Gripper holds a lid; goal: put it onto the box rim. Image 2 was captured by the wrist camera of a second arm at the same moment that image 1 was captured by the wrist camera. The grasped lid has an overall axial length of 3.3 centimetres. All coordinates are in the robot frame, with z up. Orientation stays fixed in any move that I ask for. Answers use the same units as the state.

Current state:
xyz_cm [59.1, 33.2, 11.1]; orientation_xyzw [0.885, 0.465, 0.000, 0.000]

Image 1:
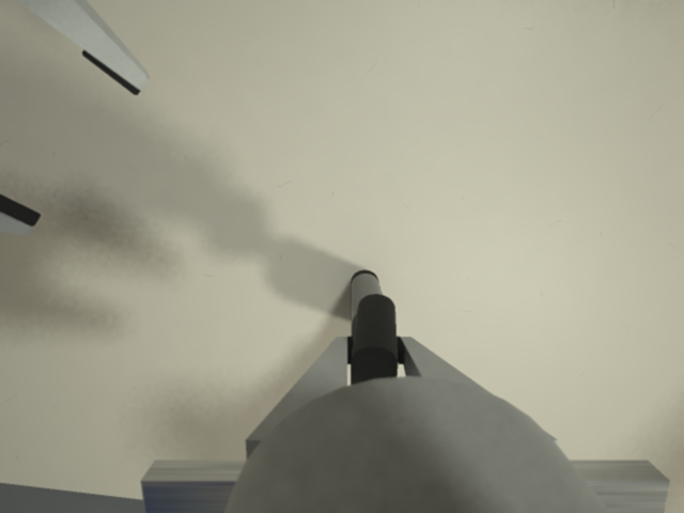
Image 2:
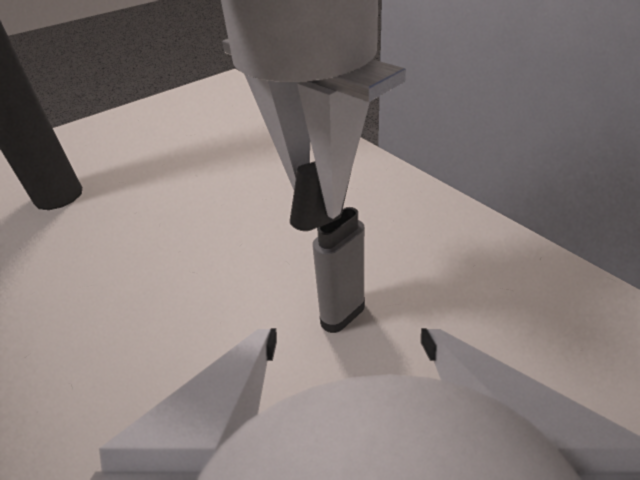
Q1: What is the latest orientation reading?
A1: [0.885, 0.465, 0.000, 0.000]
